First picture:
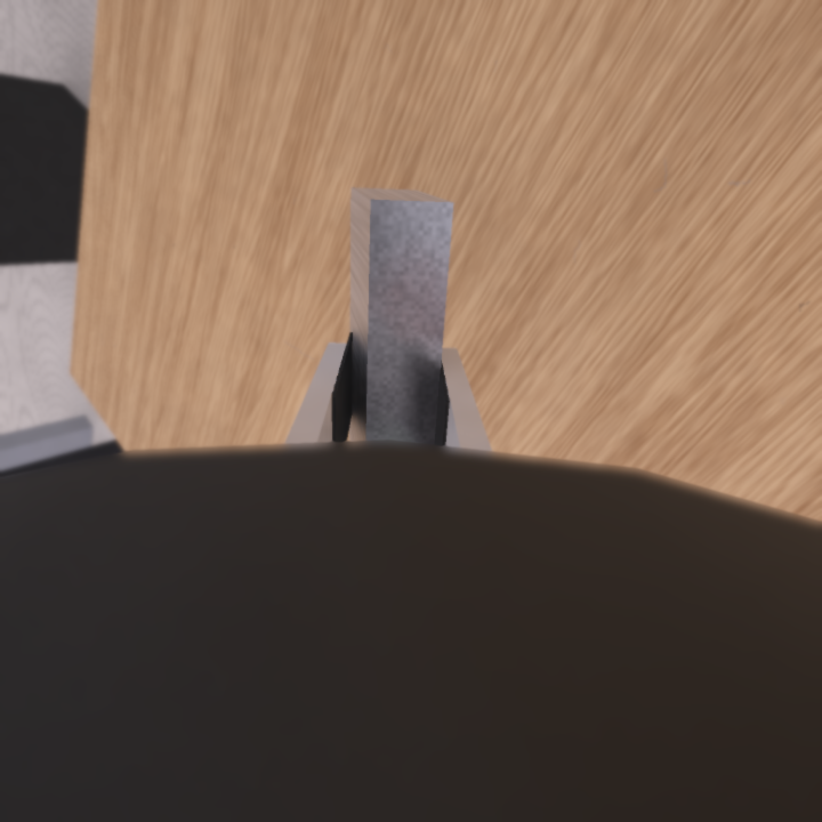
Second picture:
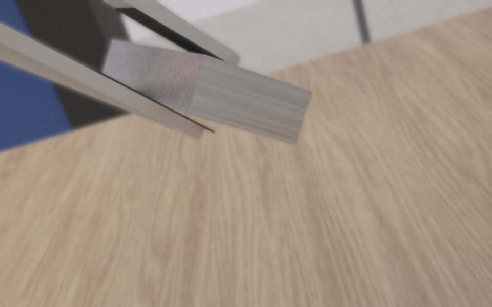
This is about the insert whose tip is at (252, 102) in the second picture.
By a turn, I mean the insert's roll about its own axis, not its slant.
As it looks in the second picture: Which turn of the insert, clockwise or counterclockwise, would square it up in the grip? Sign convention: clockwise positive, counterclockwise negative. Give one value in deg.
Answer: 11
